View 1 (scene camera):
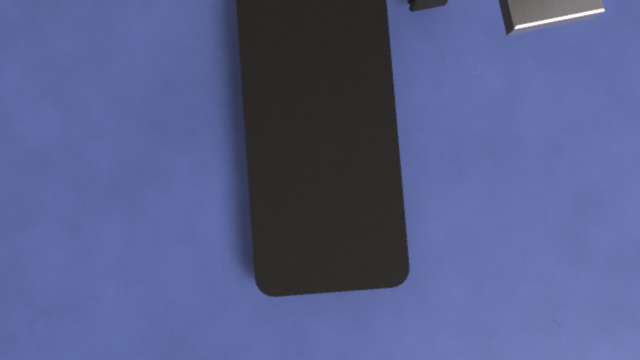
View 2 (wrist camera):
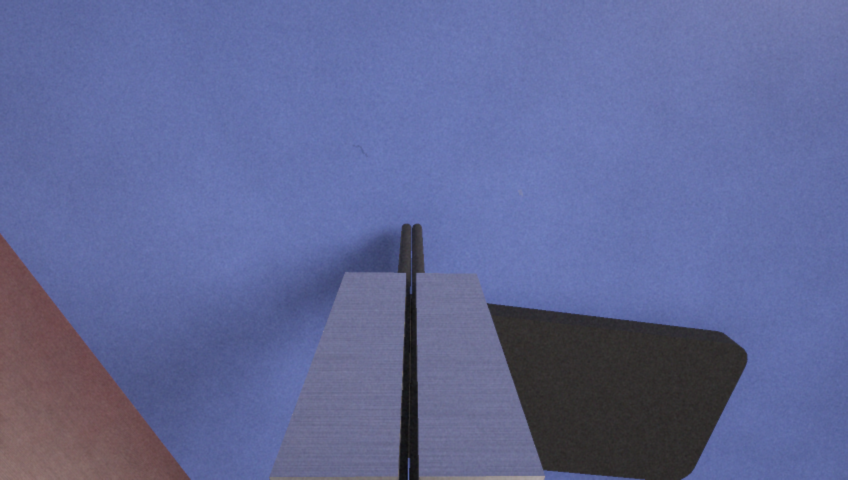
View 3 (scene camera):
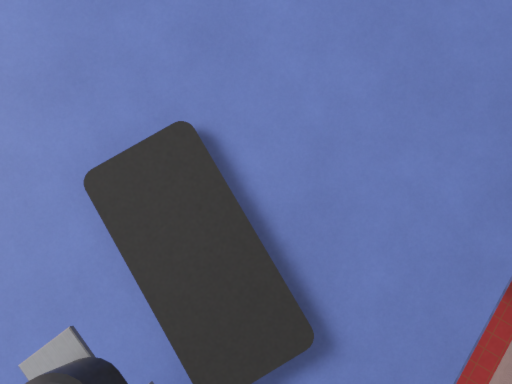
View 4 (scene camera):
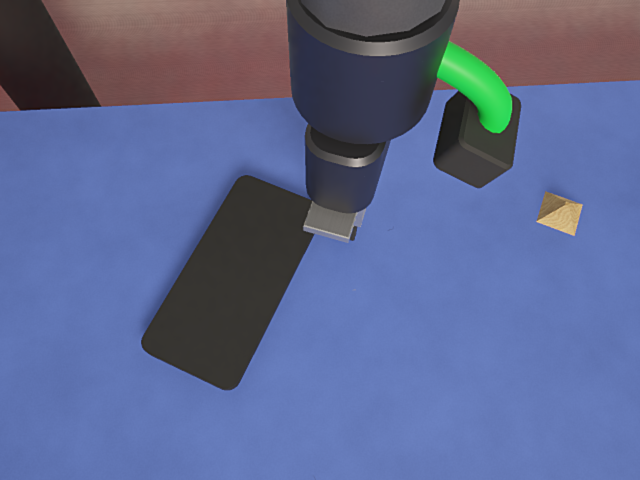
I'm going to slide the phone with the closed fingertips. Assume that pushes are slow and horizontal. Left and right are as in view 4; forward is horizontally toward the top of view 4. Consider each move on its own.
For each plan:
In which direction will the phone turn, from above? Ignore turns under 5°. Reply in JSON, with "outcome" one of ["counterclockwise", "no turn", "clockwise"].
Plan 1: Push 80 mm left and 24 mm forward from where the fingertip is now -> {"outcome": "counterclockwise"}
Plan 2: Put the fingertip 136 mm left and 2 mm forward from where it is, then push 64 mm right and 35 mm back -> {"outcome": "no turn"}
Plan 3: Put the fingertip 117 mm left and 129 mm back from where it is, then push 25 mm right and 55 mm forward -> {"outcome": "no turn"}
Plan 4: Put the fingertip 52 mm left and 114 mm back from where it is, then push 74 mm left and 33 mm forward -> {"outcome": "clockwise"}
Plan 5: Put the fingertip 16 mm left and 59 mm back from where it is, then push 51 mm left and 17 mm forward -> {"outcome": "clockwise"}
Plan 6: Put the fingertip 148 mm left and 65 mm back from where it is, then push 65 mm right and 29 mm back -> {"outcome": "counterclockwise"}
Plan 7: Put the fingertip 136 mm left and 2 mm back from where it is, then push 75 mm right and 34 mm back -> {"outcome": "no turn"}
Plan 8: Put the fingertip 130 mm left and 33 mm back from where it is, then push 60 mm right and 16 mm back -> {"outcome": "counterclockwise"}
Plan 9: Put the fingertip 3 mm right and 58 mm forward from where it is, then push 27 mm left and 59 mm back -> {"outcome": "clockwise"}
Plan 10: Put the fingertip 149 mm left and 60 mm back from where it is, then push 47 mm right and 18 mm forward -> {"outcome": "counterclockwise"}
